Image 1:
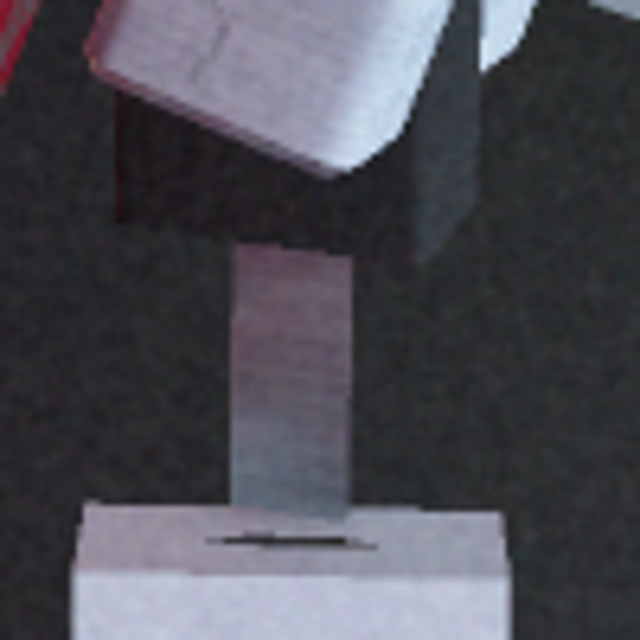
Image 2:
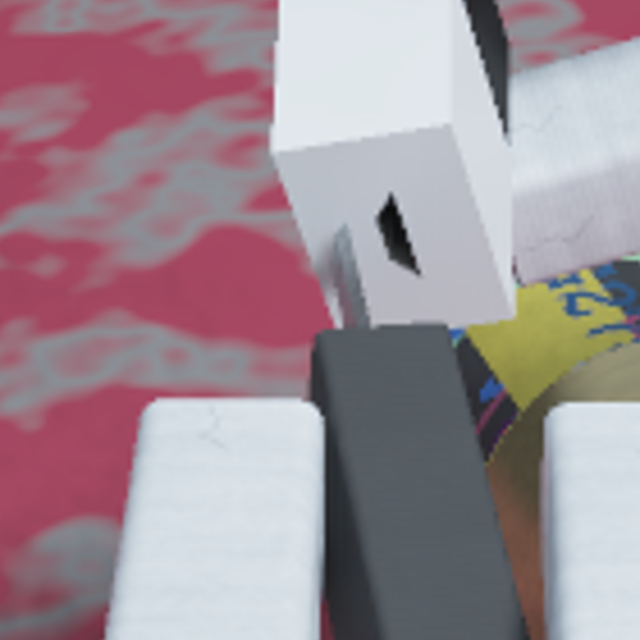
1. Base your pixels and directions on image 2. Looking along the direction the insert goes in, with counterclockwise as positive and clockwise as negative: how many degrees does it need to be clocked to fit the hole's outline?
18.0°
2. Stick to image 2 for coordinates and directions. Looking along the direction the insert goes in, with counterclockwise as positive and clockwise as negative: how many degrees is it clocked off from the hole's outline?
-18.0°
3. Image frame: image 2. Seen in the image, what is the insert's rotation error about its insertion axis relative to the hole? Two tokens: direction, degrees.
clockwise 18.0
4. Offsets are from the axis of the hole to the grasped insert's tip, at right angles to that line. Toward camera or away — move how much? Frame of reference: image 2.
0.9 mm toward the camera.
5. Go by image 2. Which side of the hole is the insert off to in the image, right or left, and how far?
Left, 3.1 mm
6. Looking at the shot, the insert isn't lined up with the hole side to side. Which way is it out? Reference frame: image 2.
Left
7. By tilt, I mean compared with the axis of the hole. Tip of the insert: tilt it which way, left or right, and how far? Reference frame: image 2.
10.4° to the right
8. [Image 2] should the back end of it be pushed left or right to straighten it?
left
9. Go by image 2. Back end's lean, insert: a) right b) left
a
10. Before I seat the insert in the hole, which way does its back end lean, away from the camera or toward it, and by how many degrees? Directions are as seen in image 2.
Toward the camera, by 2.8 degrees.
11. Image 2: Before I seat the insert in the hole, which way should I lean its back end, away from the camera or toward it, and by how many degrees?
Away from the camera, by 2.8 degrees.
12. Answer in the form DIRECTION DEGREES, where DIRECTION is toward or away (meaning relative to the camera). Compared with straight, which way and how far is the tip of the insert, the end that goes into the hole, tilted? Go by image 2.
away 2.8
